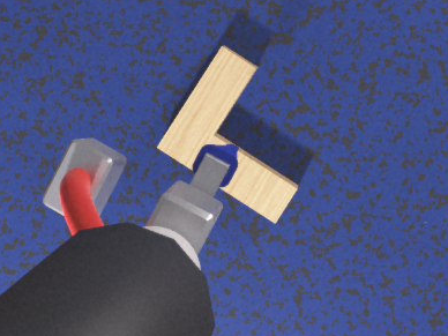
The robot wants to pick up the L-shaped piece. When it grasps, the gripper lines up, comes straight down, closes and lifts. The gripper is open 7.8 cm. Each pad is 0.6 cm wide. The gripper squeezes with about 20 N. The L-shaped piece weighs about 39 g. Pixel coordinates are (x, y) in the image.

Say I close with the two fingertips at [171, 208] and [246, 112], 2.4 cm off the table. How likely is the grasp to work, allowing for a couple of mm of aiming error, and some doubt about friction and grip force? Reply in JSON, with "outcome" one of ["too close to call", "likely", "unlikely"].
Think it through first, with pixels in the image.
Way in: clear.
Between the pads: nothing. They close 0.6 cm short of it.
Answer: {"outcome": "unlikely"}
